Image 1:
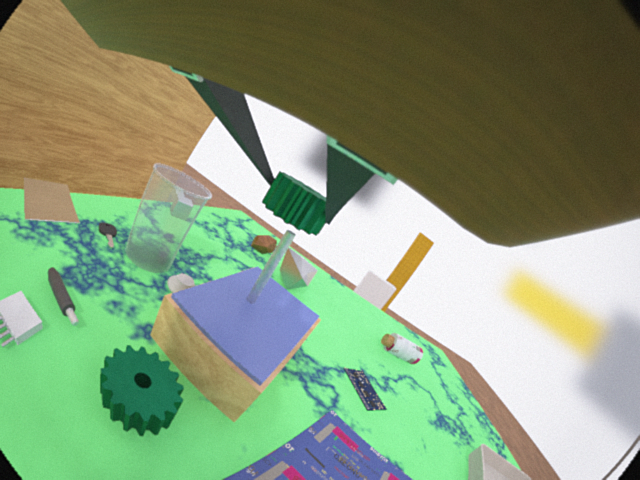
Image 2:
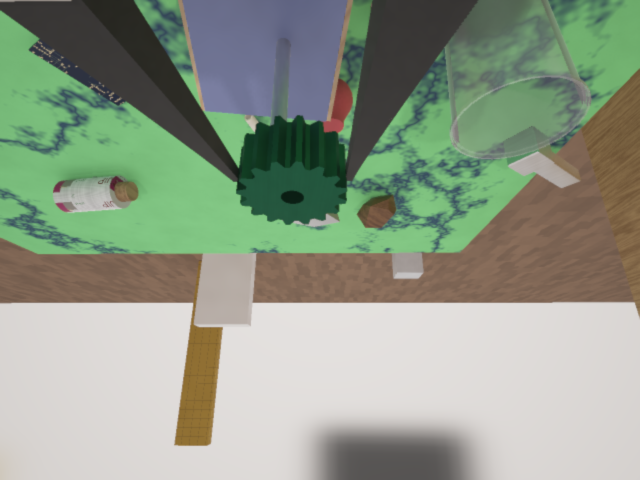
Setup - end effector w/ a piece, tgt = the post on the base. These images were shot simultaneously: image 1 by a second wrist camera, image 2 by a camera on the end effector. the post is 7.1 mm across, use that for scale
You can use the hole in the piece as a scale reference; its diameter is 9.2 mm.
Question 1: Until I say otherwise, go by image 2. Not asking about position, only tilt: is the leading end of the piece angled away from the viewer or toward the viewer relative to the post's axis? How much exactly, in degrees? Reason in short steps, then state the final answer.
If it were straight, the piece would be seen about 49° from end-on
It's seen about 49° from end-on
Its tail end leans 49 - 49 = 0°
=> 0 degrees
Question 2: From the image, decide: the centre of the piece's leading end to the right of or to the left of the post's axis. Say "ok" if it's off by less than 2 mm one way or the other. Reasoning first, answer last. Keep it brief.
Leading end at [294, 154], post at [277, 135]
Gap along the axis ≈ 7.1 mm
Pushed straight on, it lands at [294, 141]
Its miss has a component of 16.9 px to the right
Scale that way ≈ 2.37 px/mm
Offset = 16.9 / 2.37 = 7.1 mm
=> right
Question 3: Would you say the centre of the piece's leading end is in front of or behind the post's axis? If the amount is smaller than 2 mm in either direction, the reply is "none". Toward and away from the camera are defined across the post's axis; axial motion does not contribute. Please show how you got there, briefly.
Image 2: leading end at [294, 154], post at [277, 135]
Image 1: leading end at [290, 217], post at [291, 232]
Let g be the gap along the axis, d the offset away from image 2's camera, and s the offset to the right in image 2
s ≈ 7.2 mm
In image 2 it looks 7.1 mm out along the axis: 0.73 g + 0.68 d - 0.02 s = 7.1
In image 1 it looks 8.2 mm out along the axis: 0.97 g + 0.25 d + 0.08 s = 8.2
Solving: g = 7.1 mm, d = 3.1 mm
=> behind
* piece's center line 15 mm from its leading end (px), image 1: [302, 197]
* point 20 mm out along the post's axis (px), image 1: [307, 205]
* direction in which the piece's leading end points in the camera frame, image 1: [-0.54, 0.81, 0.23]
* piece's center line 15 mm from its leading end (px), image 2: [293, 182]
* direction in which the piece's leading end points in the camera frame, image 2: [-0.01, -0.88, 0.48]
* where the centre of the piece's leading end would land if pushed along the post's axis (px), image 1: [284, 226]
